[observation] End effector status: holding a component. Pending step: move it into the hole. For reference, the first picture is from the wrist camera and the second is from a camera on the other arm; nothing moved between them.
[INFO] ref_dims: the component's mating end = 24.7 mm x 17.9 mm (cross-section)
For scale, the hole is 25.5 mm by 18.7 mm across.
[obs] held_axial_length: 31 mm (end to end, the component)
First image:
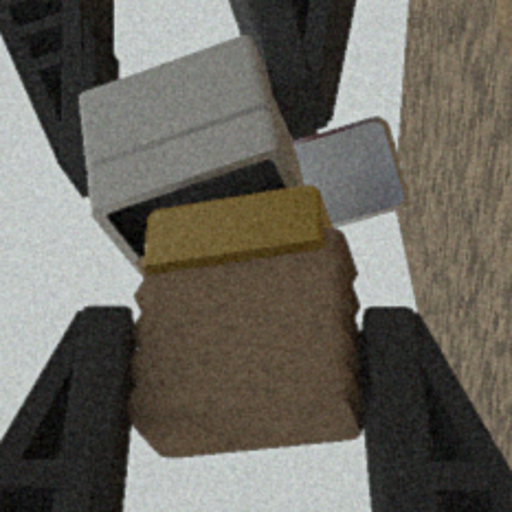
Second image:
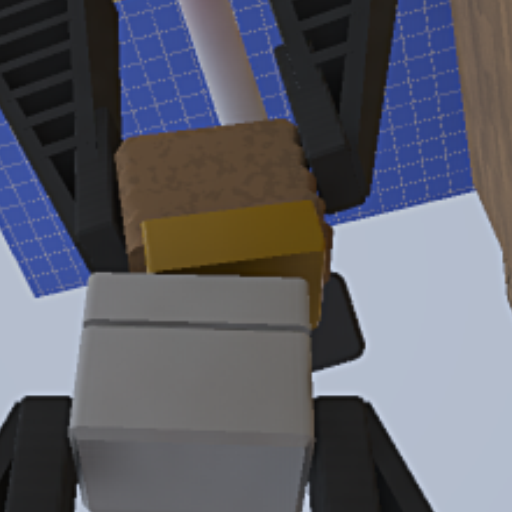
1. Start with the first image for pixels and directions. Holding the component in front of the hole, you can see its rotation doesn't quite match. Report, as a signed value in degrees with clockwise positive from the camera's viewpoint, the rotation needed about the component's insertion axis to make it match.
-2 degrees
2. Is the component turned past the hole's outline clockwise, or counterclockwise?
clockwise
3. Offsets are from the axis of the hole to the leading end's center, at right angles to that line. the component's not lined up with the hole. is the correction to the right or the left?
to the left
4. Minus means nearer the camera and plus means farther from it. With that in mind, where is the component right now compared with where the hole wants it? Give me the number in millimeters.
-1.9 mm
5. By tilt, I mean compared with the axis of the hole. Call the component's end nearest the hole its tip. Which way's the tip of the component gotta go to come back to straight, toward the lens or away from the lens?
Toward
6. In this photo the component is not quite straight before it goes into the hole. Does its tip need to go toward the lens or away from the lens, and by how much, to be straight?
Toward the lens, 2°
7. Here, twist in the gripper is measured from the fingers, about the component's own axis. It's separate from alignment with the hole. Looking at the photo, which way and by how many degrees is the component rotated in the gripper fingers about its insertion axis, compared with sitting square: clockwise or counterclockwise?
counterclockwise, 16°
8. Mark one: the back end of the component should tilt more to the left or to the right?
right
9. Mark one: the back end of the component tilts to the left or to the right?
left
